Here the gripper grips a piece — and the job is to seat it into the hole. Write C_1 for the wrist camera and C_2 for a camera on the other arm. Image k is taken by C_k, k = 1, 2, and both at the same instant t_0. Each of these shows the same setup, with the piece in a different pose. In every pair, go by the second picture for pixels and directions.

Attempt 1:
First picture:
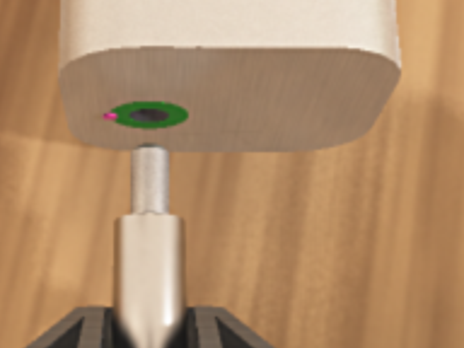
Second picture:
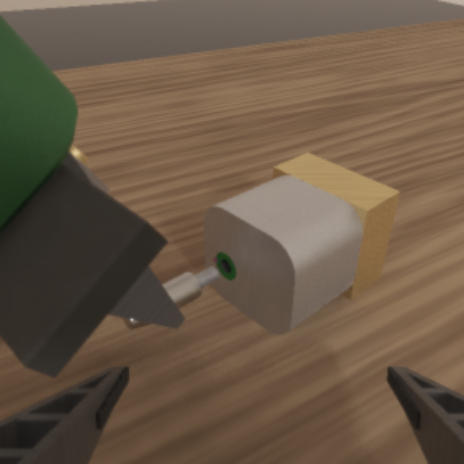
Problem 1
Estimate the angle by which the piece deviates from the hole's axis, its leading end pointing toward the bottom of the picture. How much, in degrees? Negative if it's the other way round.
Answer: 0
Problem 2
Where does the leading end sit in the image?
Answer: [215, 272]
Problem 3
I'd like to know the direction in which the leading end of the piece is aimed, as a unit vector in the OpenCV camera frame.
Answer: [0.71, -0.40, 0.58]

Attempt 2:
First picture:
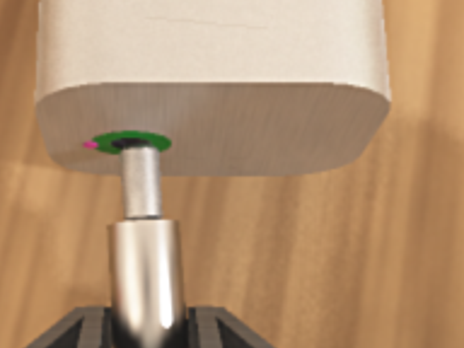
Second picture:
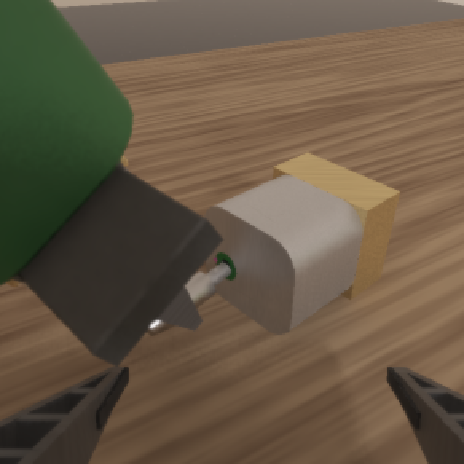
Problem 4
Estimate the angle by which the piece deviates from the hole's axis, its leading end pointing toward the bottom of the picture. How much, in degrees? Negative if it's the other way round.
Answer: -7
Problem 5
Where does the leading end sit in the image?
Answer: [227, 267]
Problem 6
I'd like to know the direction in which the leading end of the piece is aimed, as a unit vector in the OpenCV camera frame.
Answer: [0.66, -0.52, 0.54]

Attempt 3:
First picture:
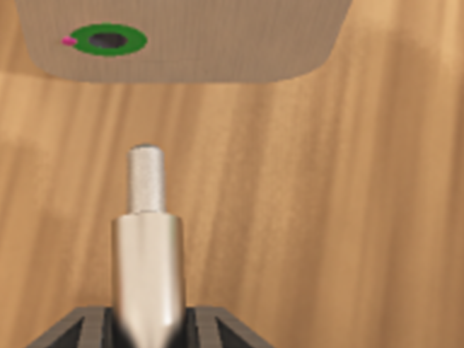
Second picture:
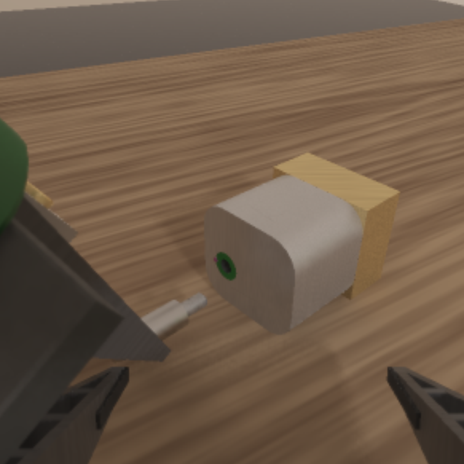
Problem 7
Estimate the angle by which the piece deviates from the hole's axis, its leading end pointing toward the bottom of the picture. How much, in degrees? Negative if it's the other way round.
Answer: -1
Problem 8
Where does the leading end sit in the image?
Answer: [203, 298]
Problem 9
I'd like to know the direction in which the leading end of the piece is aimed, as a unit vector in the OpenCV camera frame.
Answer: [0.69, -0.40, 0.60]

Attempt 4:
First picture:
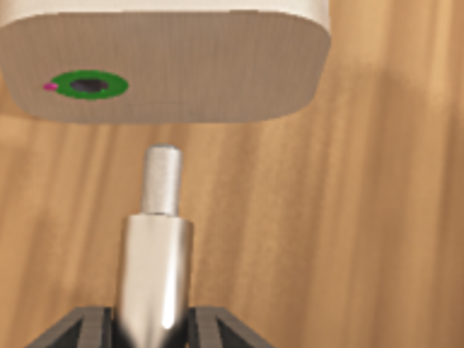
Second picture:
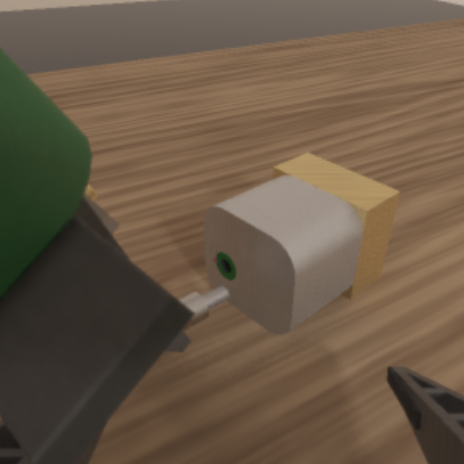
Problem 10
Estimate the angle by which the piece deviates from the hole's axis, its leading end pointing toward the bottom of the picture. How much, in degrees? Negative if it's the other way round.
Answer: +2
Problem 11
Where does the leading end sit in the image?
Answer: [226, 291]
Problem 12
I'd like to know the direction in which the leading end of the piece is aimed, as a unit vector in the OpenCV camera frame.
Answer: [0.76, -0.39, 0.51]

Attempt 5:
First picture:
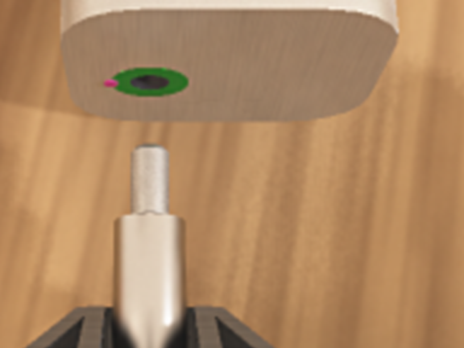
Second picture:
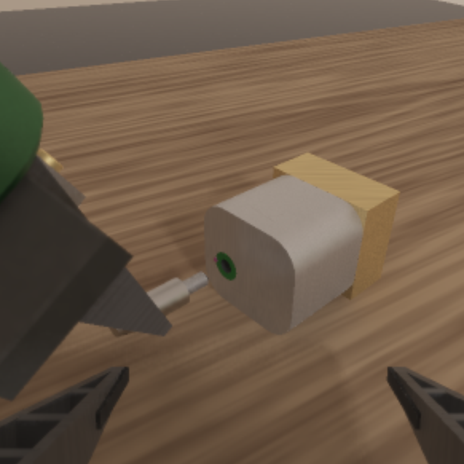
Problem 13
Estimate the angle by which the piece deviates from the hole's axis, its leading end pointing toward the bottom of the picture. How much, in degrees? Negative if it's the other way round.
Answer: 0
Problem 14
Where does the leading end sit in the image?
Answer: [204, 277]
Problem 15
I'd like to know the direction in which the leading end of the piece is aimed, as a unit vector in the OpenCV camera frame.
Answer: [0.71, -0.40, 0.58]

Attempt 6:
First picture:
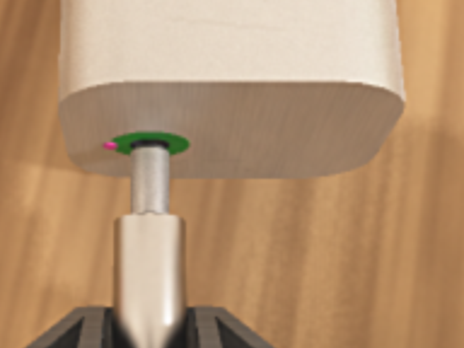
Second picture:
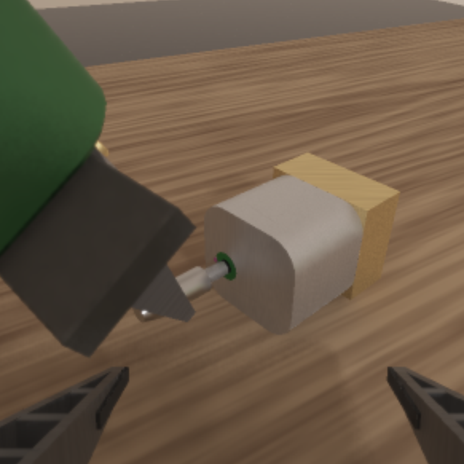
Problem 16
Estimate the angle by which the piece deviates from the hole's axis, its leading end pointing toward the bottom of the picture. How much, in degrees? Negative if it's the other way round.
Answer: 0
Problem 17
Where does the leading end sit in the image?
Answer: [224, 266]
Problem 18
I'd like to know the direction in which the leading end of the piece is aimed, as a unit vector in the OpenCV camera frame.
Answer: [0.71, -0.40, 0.58]
